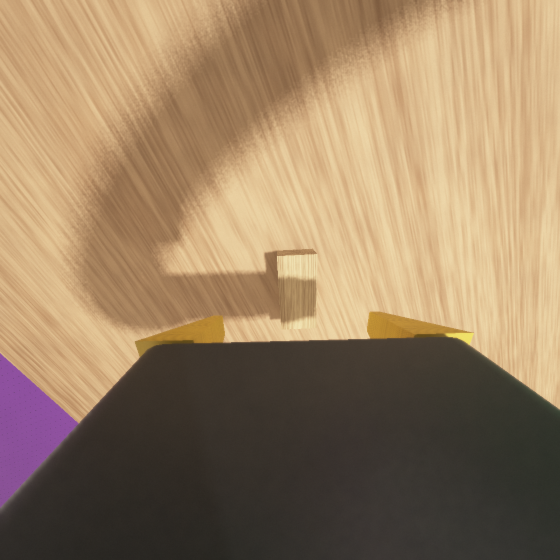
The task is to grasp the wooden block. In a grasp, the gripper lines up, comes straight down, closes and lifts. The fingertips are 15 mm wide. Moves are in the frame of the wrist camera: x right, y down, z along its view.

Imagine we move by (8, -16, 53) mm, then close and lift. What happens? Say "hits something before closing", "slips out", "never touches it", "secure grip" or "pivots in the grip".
never touches it

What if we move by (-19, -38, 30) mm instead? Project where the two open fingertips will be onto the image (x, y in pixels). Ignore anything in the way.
(211, 272) and (329, 269)

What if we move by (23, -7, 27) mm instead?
(261, 309) and (381, 306)

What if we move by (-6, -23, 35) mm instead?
(227, 289) and (342, 286)

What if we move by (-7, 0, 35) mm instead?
(226, 315) and (341, 312)

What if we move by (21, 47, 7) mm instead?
(255, 387) and (392, 384)

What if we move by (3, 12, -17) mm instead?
(220, 351) and (384, 347)
